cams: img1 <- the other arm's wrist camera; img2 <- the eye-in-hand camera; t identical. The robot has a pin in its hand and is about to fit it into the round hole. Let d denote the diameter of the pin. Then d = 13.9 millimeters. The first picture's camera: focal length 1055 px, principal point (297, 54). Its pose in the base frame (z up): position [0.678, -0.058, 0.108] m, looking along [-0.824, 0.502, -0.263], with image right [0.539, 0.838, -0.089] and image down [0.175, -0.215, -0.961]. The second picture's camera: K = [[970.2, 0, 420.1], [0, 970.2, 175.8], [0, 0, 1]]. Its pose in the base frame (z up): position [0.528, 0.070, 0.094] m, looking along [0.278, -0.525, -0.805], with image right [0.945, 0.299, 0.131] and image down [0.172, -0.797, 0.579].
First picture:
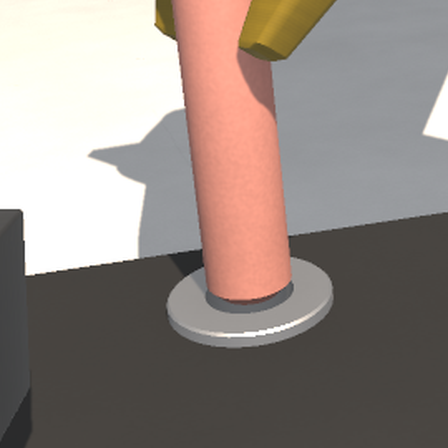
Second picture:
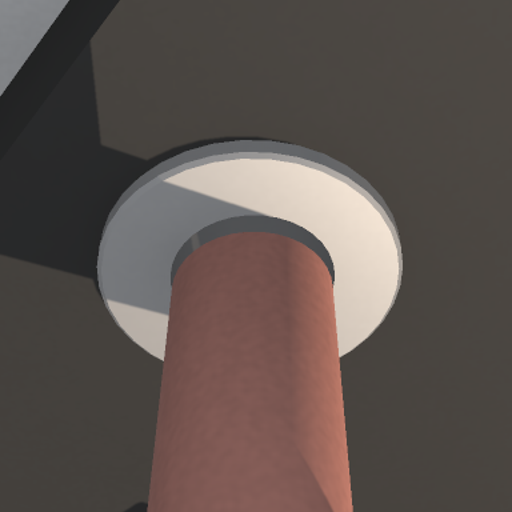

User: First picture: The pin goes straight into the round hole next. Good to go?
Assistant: Yes. It's lined up and straight, so push it straight in.
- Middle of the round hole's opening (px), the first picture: (249, 291)
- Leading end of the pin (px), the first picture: (250, 289)
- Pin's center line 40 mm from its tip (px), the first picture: (224, 52)
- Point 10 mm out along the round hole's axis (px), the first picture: (243, 234)
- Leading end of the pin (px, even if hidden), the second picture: (253, 278)
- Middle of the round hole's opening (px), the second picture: (253, 279)
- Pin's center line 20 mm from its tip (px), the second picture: (251, 461)
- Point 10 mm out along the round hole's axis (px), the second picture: (252, 361)
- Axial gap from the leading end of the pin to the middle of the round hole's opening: 0.2 mm
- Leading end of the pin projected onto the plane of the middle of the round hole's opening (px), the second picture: (253, 277)
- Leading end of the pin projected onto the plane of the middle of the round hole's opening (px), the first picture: (250, 290)
